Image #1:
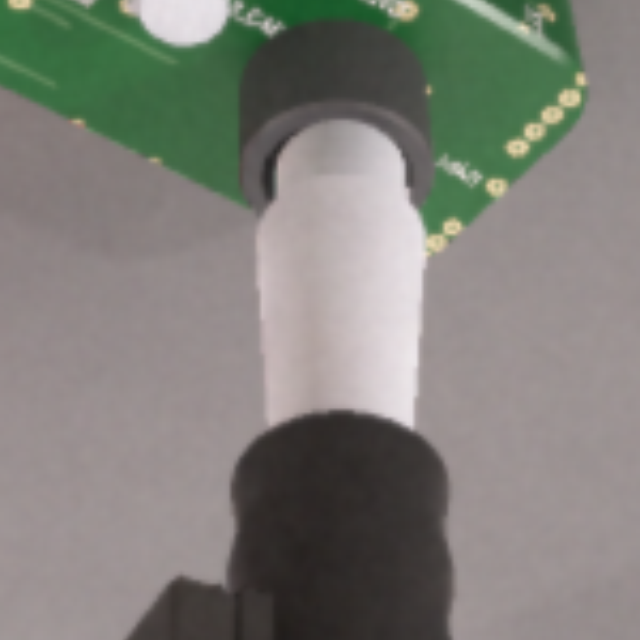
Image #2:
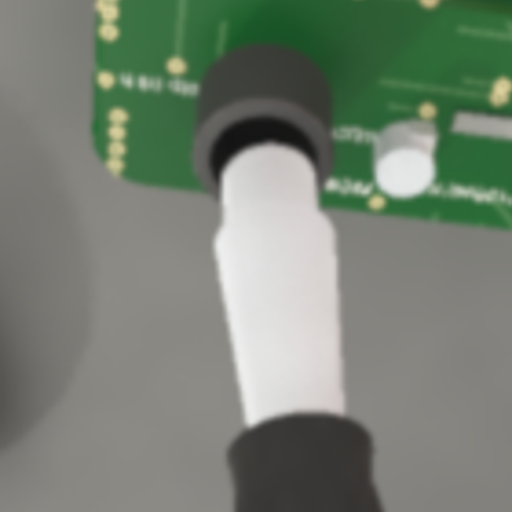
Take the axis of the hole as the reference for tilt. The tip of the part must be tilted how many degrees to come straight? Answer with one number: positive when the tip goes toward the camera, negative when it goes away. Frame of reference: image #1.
+8.3°
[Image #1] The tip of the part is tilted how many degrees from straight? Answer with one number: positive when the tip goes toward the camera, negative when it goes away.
-8.3°
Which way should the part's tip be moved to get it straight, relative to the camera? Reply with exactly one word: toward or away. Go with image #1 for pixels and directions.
toward
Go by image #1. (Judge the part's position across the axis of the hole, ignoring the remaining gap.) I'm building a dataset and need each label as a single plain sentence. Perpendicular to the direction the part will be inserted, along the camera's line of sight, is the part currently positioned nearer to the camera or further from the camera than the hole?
It is positioned nearer to the camera.
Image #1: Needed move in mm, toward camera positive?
-1.5 mm
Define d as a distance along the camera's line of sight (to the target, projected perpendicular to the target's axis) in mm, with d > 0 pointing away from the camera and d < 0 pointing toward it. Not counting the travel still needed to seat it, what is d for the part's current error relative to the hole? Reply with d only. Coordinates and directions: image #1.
-1.5
